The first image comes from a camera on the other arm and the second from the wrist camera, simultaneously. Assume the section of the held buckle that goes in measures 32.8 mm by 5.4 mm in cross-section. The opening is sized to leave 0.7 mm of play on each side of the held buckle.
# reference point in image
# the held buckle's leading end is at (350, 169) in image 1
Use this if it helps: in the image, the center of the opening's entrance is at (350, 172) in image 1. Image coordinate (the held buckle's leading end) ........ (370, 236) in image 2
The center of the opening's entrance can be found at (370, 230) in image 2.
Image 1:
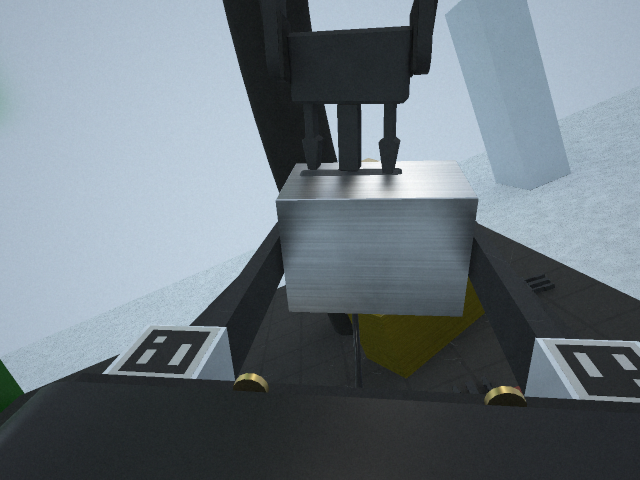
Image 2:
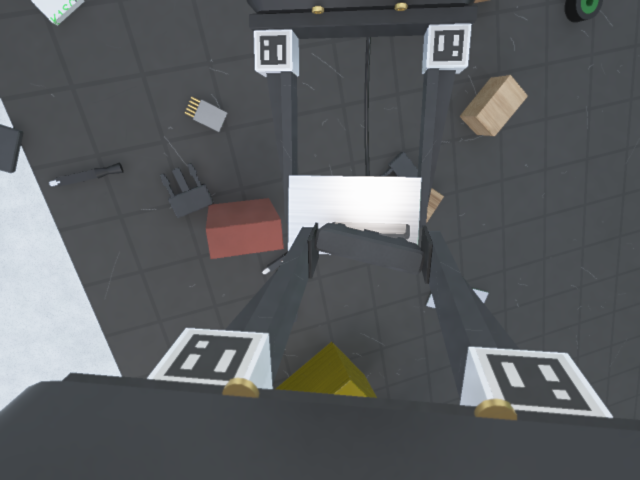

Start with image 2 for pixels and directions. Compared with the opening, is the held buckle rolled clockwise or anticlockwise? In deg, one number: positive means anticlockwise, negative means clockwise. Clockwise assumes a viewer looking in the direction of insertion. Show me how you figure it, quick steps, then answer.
Across its leading end, its midline runs from (337, 228) to (403, 244)
Matched to the opening, that would run from (336, 235) to (404, 237)
So it's rolled about 12° clockwise
=> -12
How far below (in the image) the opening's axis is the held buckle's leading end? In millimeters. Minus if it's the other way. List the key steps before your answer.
Leading end at (370, 236), opening at (370, 230)
Gap along the axis ≈ 0.2 mm
Pushed straight in, it lands at (370, 236)
Its miss has a component of 5.6 px toward the bottom of the picture
Scale that way ≈ 2.28 px/mm
Offset = 5.6 / 2.28 = 2.5 mm
=> 2.5
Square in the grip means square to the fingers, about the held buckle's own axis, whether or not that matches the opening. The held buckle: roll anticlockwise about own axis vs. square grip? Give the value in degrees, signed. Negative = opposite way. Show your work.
Across its leading end, its midline runs from (337, 228) to (403, 244)
Square in the fingers, that would run from (336, 235) to (404, 237)
So it's rolled about 12° clockwise
=> -12
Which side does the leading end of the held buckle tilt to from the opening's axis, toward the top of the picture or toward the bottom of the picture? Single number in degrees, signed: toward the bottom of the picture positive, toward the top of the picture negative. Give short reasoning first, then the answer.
Leading end at (370, 236)
30 mm back along its center line: (369, 245)
If it were straight, that would be at (369, 246)
The difference has a component of 0.1 px toward the top of the picture
At about 2.73 px/mm, that's 0.1 / 2.73 = 0.0 mm
Its rear end leans asin(0.0 / 30) = 0° that way
=> 0
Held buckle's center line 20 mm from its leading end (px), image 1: (349, 108)
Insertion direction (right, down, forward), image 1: [0.06, 0.88, 0.47]
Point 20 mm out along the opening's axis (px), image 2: (369, 235)
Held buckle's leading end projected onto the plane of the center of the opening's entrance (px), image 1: (350, 169)
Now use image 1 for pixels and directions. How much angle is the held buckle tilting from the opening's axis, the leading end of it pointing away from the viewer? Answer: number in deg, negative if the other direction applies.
0
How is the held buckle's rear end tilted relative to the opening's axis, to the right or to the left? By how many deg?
0 degrees
